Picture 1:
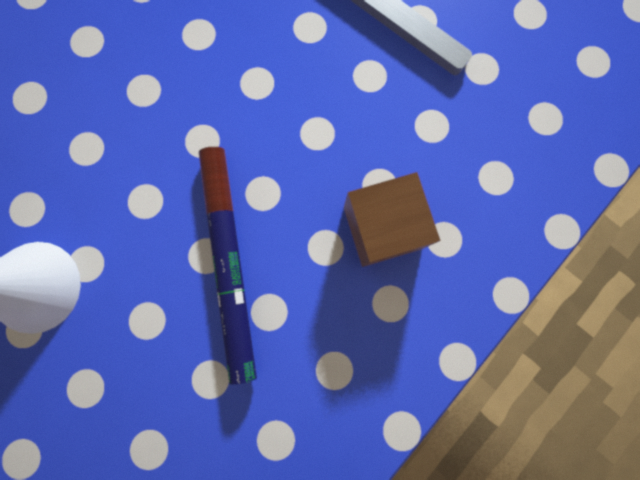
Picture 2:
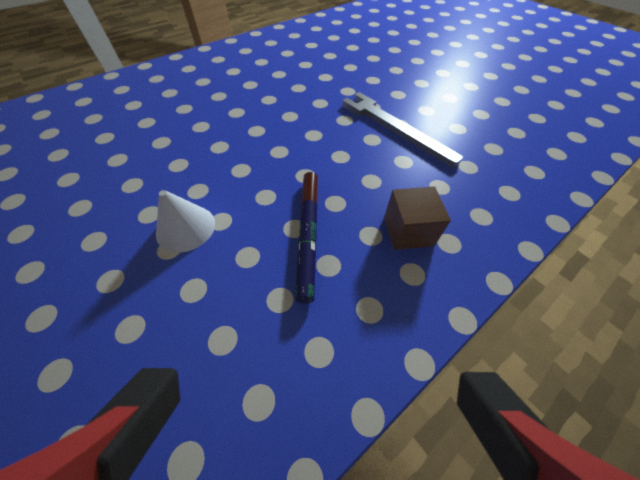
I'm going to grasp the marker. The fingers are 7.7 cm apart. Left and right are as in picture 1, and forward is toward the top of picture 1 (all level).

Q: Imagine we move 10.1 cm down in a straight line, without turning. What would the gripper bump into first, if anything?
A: Nothing
